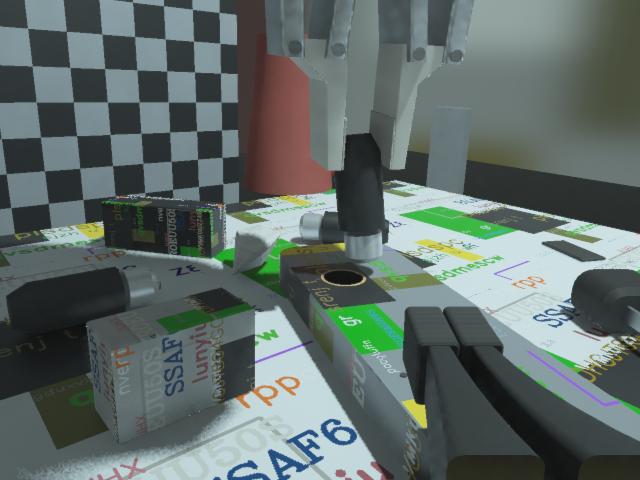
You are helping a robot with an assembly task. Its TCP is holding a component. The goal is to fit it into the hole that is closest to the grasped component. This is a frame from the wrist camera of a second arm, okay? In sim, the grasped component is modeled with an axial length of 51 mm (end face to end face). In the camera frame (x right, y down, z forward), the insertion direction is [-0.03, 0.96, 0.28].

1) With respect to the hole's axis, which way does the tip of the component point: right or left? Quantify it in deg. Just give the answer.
7 deg right

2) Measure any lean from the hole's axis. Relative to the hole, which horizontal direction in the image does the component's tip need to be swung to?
Left

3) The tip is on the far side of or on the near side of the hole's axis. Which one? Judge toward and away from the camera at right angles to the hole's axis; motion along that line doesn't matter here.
Far side

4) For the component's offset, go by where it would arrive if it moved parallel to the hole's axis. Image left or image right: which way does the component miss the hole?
Image right

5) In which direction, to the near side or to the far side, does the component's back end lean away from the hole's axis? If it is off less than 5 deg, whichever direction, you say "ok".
ok

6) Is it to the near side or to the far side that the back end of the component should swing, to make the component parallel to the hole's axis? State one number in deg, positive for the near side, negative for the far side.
+4
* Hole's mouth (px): (343, 277)
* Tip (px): (364, 259)
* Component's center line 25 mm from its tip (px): (360, 200)
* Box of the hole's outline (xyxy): [323, 270, 363, 285]
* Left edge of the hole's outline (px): (323, 276)
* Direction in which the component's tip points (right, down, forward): [0.09, 0.97, 0.20]
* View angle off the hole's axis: 69 deg
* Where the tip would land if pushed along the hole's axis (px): (363, 271)
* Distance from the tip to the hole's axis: 11.4 mm
